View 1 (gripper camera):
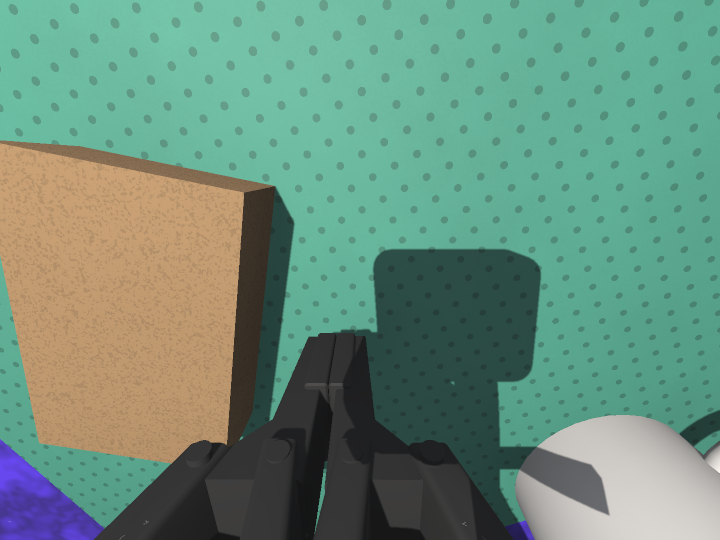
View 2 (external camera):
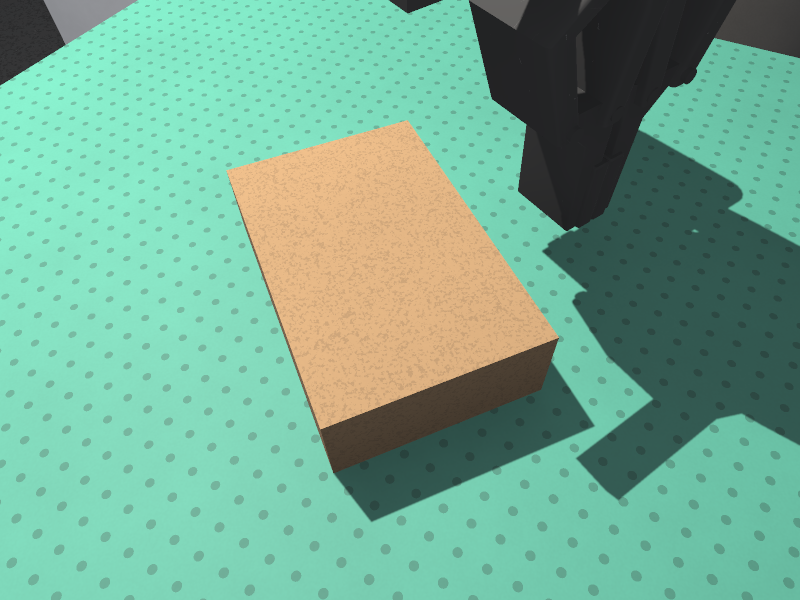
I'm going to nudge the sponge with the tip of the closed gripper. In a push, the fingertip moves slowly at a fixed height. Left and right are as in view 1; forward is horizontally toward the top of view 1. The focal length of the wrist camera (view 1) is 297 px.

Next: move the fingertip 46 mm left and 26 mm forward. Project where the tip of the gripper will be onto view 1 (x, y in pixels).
(193, 298)

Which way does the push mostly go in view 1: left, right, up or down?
left

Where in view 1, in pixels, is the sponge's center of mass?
(155, 316)

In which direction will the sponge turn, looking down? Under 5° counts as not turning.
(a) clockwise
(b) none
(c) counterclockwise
c

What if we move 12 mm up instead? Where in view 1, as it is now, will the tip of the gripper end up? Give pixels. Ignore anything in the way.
(336, 389)

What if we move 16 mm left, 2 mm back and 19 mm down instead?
(302, 339)

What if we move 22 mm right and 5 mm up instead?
(404, 377)
